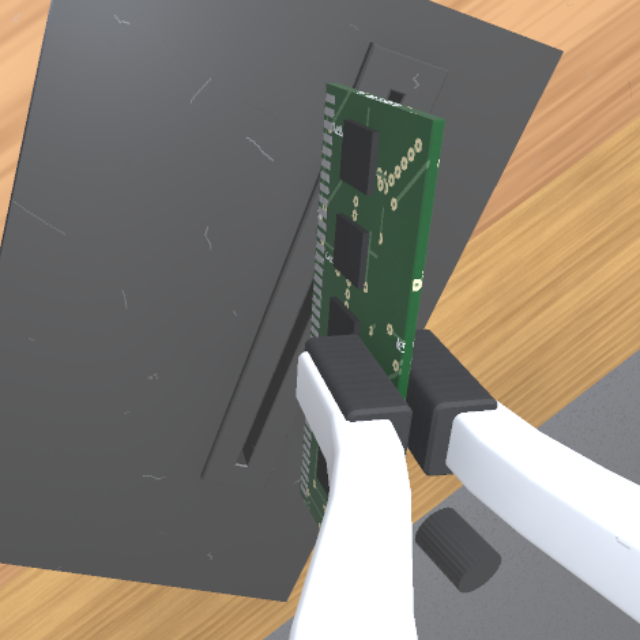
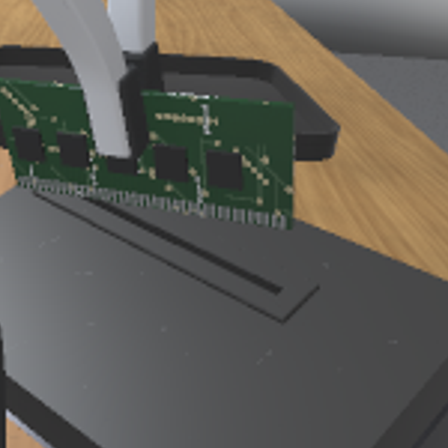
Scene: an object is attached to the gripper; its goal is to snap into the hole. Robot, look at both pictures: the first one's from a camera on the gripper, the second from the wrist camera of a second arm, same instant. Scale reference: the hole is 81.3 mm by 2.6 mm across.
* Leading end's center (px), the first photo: [315, 316]
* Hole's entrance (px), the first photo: [310, 301]
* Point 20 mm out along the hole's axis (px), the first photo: [341, 351]
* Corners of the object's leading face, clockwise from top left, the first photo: [325, 95], [334, 94], [307, 484], [300, 485]
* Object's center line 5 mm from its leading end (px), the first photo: [325, 328]
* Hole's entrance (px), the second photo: [158, 231]
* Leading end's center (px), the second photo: [143, 205]
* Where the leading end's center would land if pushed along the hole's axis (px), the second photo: [149, 235]
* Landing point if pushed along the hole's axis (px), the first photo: [300, 293]
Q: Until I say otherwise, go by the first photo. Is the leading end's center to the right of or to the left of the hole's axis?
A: Left
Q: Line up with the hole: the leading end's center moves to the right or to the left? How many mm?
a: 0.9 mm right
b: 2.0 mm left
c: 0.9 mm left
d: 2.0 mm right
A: d
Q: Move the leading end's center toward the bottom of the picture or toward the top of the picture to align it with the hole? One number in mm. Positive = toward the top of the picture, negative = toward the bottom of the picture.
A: -1.9
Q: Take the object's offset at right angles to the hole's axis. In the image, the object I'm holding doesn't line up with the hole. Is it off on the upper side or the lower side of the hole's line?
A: upper
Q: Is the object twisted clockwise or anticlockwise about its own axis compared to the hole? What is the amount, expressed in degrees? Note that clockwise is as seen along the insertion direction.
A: Anticlockwise, 19 degrees
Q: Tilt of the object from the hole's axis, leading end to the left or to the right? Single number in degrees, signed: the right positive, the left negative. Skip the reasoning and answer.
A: -6
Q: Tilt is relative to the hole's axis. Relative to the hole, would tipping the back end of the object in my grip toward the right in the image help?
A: No
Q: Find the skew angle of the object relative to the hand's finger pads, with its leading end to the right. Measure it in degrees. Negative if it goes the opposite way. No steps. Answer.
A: -6
